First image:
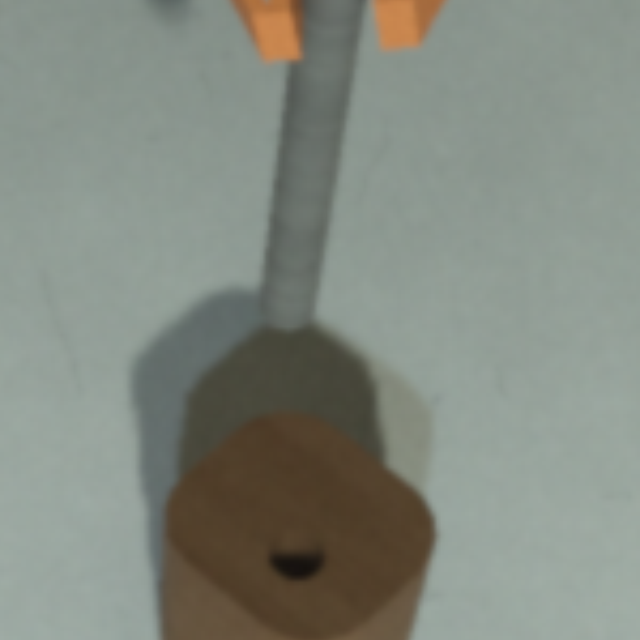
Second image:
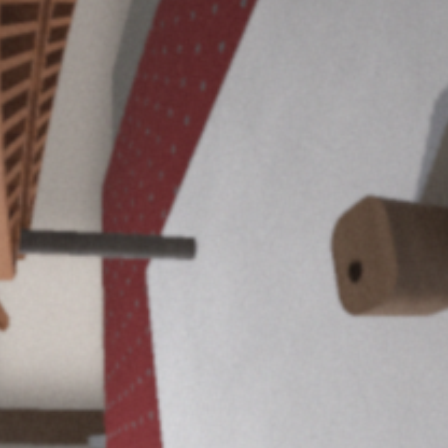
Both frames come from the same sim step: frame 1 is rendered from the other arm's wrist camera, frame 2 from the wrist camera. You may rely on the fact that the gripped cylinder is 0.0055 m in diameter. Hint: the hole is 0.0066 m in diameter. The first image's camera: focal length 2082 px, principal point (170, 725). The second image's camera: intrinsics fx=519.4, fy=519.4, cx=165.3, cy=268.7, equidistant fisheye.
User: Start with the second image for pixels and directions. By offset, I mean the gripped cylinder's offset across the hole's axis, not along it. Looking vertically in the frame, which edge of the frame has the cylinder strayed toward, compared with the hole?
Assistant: The top edge
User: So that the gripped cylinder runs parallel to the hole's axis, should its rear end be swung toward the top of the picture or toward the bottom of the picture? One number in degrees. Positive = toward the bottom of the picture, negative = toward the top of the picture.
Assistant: -1
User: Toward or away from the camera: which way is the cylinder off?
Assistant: Away from the camera
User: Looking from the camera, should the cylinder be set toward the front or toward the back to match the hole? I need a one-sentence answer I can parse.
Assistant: It should be set toward the front.
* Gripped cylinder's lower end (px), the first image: (287, 306)
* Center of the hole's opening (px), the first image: (296, 555)
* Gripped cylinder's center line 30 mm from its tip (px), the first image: (319, 79)
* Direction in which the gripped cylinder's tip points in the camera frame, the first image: [-0.04, 0.45, 0.89]
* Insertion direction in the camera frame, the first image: [-0.03, 0.46, 0.89]
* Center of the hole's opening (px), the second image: (355, 270)
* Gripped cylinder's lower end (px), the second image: (193, 248)
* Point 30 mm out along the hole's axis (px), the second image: (250, 265)
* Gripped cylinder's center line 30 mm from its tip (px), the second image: (62, 242)
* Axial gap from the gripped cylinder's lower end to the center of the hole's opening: 43.1 mm
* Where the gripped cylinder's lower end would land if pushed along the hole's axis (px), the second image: (348, 258)
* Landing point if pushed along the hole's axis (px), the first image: (258, 545)
